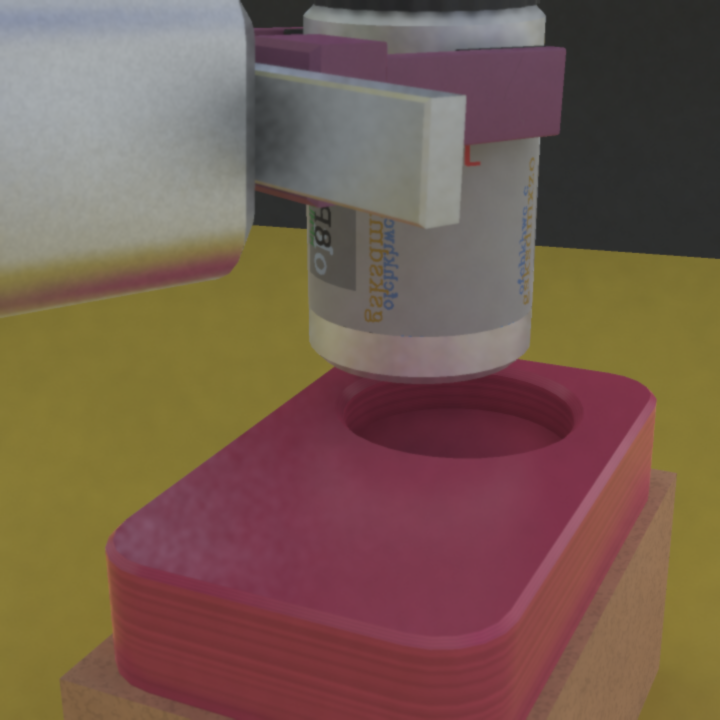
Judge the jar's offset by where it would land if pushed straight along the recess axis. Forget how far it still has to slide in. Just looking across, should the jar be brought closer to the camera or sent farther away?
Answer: closer
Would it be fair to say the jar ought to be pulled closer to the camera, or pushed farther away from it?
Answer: pulled
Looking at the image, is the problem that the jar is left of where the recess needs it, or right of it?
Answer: It's left of it.
